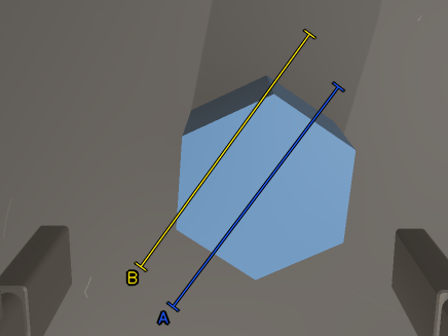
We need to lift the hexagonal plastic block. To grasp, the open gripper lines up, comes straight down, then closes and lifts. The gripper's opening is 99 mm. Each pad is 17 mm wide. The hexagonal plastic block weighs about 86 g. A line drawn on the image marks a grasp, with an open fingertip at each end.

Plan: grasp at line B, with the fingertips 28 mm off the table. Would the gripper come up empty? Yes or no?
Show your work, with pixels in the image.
Open fingertips: (140, 266) and (309, 34)
Way in: clear.
The fingers overlap it by 9 mm from their tips.
Width at the pads: 54 mm
Once gripped, the pads press on it head-on.
Weight: about 86 g
Center of mass: (261, 171), 16 mm horizontally from the middle of where it's gripped
The pads can hold that.
Answer: No
